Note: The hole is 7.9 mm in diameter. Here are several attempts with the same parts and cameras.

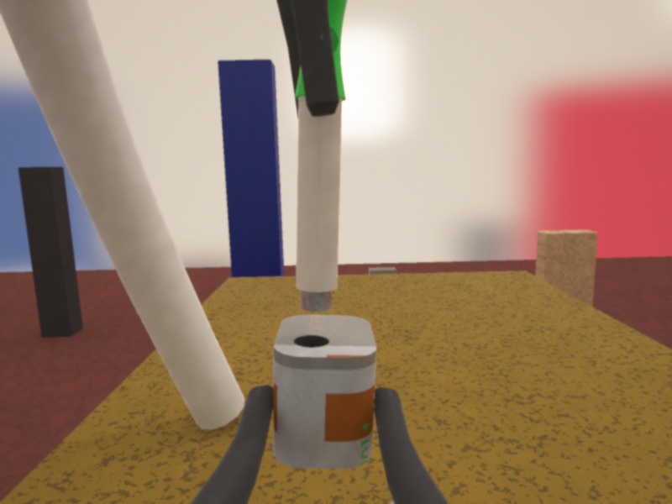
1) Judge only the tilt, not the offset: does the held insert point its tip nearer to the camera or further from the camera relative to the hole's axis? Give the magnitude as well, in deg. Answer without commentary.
0.0 deg
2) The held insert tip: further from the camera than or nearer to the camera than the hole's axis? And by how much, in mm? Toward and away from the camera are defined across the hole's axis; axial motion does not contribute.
4.6 mm further
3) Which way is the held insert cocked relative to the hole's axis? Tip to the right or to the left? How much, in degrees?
0.0 deg
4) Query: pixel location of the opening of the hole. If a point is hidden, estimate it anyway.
(311, 341)
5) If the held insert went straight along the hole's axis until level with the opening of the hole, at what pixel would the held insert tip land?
(315, 334)
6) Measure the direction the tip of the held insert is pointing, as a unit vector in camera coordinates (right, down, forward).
[-0.03, 0.99, 0.16]

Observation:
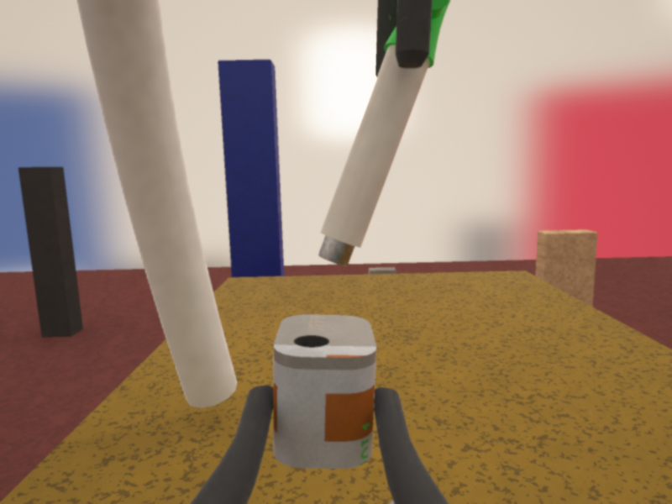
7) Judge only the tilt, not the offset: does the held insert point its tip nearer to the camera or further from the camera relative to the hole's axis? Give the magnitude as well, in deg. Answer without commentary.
4.1 deg nearer
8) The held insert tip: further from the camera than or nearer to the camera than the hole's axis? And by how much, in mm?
0.6 mm further
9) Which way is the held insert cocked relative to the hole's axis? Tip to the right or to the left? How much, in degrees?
18.8 deg left
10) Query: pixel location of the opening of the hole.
(311, 341)
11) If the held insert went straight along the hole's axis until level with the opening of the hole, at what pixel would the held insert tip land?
(330, 340)
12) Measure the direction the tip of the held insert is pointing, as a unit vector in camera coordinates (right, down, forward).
[-0.35, 0.93, 0.07]

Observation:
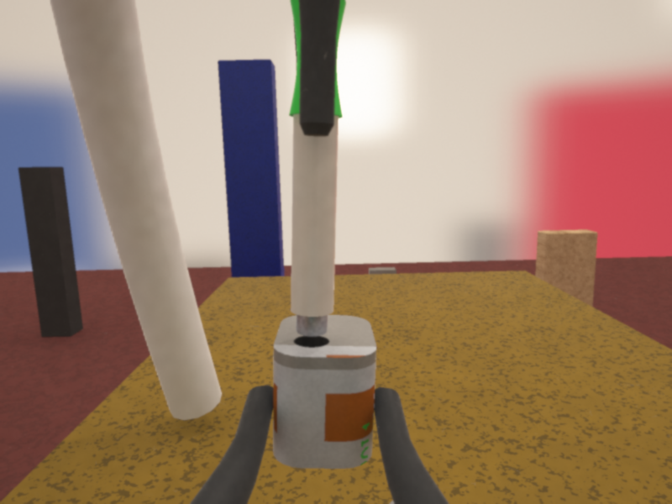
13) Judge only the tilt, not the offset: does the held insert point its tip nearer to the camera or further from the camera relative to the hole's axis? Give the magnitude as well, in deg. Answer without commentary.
0.0 deg
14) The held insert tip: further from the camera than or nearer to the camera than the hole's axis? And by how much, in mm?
0.0 mm
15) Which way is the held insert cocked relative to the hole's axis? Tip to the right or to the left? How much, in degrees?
0.0 deg
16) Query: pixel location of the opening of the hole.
(311, 341)
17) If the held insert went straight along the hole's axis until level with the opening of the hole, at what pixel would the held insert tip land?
(311, 341)
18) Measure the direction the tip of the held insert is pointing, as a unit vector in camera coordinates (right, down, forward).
[-0.03, 0.99, 0.16]

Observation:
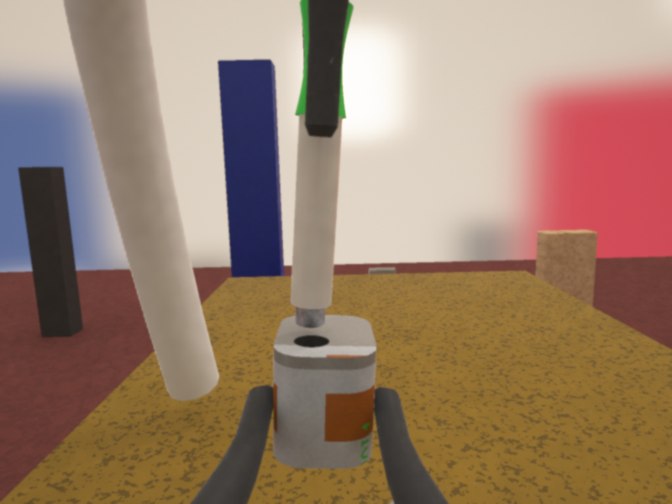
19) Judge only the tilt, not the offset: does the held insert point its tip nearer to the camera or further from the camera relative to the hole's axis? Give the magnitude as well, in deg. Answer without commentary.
1.6 deg further
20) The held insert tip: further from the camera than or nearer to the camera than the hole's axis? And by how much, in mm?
4.9 mm further
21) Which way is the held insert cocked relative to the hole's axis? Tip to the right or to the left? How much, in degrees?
1.9 deg left
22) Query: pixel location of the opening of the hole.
(311, 341)
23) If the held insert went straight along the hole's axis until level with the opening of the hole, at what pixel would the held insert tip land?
(309, 334)
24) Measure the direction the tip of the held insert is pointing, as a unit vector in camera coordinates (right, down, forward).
[-0.06, 0.98, 0.19]

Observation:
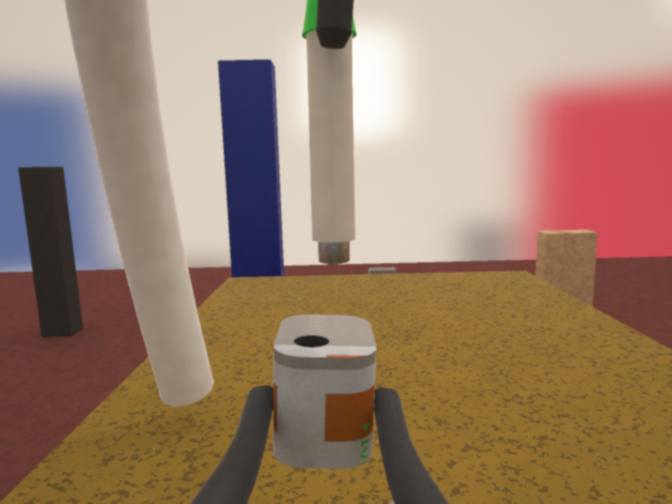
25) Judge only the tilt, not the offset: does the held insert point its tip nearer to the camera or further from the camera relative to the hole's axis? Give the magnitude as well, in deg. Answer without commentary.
0.7 deg further
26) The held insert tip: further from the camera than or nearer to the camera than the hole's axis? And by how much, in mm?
0.6 mm further
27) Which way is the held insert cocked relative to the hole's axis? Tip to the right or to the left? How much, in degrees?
2.7 deg right
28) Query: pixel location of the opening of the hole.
(311, 341)
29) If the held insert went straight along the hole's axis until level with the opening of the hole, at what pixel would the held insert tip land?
(332, 340)
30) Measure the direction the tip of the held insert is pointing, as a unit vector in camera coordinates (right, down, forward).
[0.02, 0.98, 0.17]

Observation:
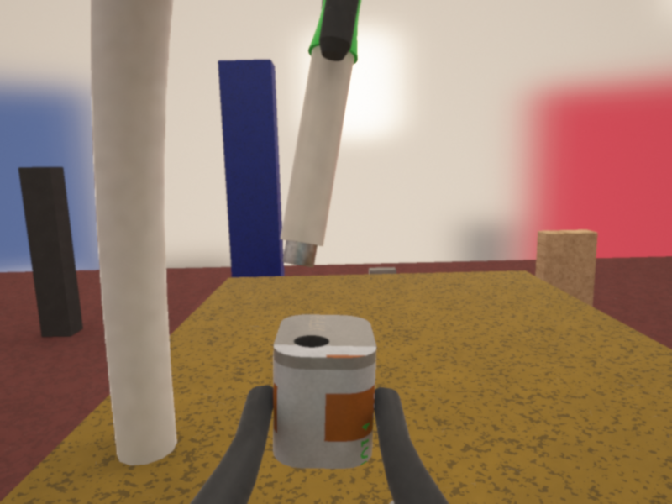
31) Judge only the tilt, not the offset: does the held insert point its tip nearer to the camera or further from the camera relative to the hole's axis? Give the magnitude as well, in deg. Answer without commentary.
10.0 deg nearer
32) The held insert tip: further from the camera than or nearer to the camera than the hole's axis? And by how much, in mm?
0.2 mm nearer
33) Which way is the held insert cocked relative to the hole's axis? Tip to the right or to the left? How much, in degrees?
8.5 deg left
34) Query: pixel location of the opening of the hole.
(311, 341)
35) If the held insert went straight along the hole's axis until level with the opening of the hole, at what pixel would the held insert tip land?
(297, 341)
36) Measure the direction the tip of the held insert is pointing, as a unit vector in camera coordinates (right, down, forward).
[-0.16, 0.99, -0.02]

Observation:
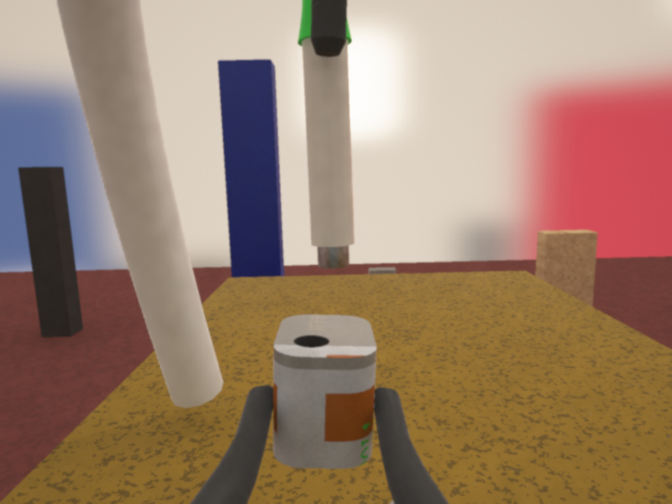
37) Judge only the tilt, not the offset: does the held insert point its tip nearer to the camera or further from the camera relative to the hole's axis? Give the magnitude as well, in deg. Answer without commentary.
0.6 deg nearer
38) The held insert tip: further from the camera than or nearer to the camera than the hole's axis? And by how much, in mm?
0.5 mm further
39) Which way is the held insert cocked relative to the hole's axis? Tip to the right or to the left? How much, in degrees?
3.7 deg right
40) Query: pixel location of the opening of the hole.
(311, 341)
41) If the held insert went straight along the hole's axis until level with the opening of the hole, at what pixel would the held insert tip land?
(331, 340)
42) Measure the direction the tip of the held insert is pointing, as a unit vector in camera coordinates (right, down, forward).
[0.04, 0.99, 0.15]

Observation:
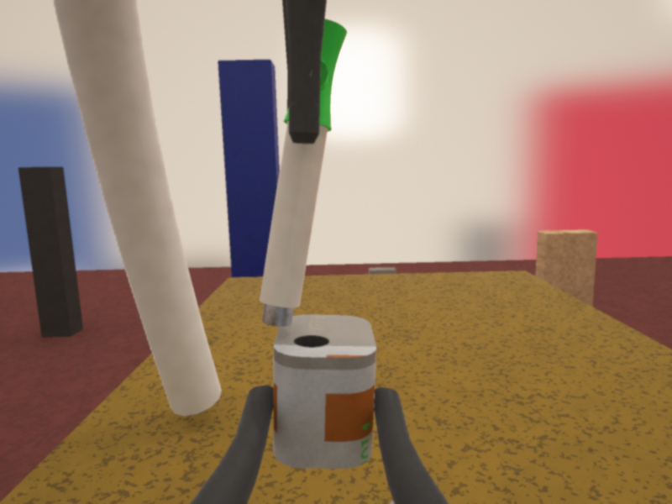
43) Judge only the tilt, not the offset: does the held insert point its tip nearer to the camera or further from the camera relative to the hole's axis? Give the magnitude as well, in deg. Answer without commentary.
5.0 deg nearer
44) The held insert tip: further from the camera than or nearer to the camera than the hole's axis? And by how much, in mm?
7.1 mm further
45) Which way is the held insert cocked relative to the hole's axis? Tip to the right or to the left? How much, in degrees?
8.2 deg left
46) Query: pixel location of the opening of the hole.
(311, 341)
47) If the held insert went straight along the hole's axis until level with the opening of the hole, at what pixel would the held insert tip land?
(276, 331)
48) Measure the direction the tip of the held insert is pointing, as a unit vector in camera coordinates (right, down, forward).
[-0.16, 0.98, 0.06]
